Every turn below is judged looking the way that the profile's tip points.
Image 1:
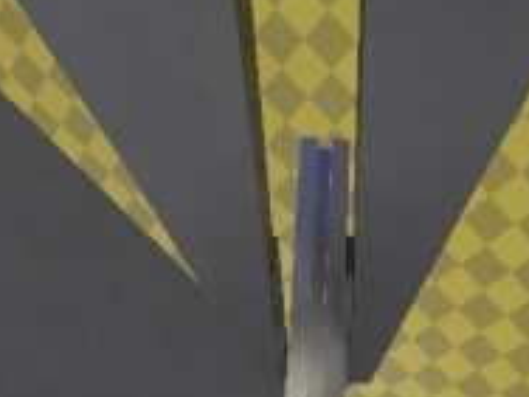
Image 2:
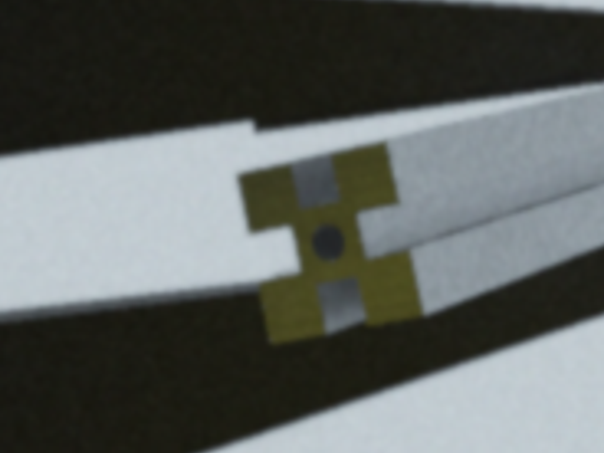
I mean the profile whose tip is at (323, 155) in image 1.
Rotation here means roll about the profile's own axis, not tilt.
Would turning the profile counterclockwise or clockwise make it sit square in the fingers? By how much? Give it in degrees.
counterclockwise, 4°
